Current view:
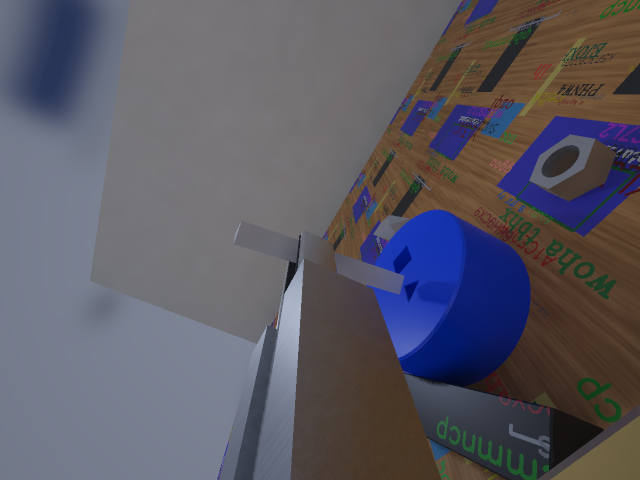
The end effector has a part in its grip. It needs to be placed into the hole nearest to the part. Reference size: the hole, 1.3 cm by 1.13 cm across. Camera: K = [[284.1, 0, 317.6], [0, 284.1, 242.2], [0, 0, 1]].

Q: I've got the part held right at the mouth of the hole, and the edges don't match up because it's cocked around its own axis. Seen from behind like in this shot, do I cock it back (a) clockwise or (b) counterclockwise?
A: a

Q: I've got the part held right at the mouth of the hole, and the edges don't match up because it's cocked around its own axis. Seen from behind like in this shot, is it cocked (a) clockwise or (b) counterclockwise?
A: b

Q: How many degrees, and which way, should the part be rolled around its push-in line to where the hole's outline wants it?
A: 10° clockwise.

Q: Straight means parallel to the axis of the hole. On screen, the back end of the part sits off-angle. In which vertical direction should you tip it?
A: Up

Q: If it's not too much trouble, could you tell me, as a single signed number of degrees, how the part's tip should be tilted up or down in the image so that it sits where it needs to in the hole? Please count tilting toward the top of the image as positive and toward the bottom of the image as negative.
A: -6°

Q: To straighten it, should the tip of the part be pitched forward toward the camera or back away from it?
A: The tip should be pitched forward toward the camera.
